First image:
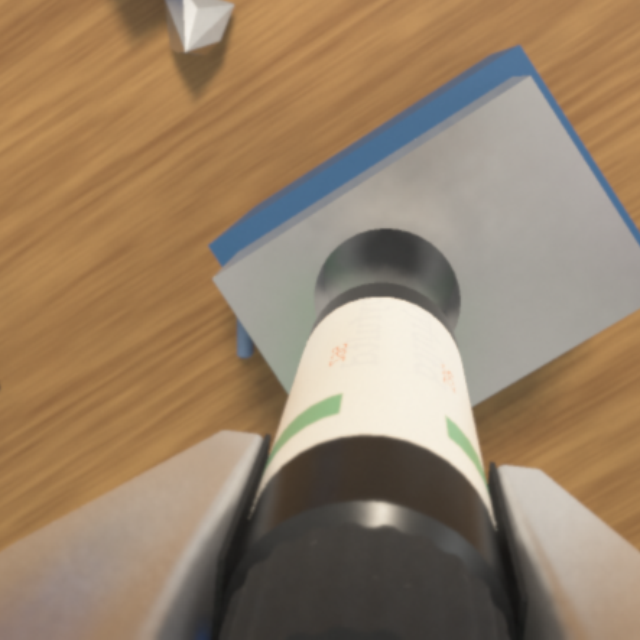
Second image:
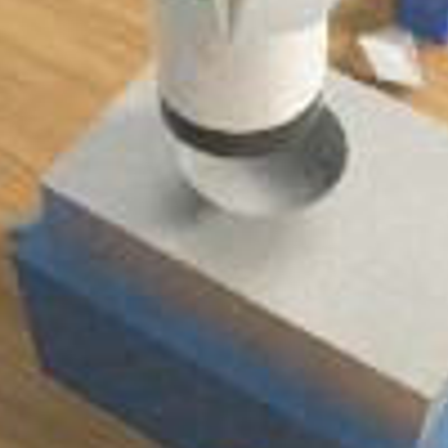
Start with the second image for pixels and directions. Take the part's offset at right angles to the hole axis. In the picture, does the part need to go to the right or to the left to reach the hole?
It needs to go to the right.
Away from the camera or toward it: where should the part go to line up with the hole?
Away from it
